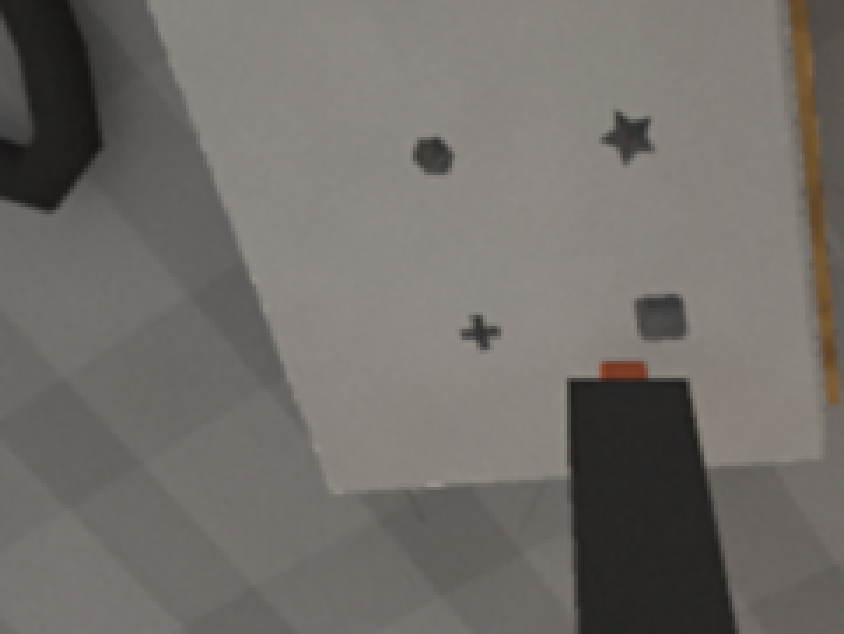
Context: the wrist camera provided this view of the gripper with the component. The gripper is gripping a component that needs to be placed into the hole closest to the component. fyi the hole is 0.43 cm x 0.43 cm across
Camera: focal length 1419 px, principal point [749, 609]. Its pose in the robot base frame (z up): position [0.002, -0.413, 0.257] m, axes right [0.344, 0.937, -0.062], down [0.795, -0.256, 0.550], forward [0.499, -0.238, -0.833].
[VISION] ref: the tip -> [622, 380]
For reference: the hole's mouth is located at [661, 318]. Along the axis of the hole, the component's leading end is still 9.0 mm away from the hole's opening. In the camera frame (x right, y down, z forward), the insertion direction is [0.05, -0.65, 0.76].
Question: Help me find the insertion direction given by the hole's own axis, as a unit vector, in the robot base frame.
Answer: [-0.12, 0.03, -0.99]

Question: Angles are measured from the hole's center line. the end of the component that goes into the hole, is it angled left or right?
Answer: left

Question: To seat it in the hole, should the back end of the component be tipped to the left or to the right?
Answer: left

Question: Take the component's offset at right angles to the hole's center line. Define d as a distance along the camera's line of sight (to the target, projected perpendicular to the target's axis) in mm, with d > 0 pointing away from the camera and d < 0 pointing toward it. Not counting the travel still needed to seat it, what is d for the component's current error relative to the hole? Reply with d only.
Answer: 1.3

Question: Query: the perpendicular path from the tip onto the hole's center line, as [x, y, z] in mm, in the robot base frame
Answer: [0.0, 2.5, 0.1]

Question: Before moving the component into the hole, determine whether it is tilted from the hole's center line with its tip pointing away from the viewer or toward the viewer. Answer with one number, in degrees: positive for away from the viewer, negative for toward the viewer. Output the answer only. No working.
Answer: 6

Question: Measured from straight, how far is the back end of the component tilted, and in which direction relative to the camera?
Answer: 6°, toward the camera

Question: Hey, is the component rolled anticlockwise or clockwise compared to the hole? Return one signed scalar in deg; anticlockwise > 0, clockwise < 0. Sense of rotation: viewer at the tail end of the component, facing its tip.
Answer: -11

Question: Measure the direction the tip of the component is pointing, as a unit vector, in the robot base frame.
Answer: [-0.12, -0.15, -0.98]
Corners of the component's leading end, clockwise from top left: [599, 359], [646, 359], [645, 401], [599, 401]
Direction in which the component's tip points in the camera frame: [-0.13, -0.60, 0.79]
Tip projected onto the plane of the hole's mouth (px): [634, 326]
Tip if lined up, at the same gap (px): [650, 372]
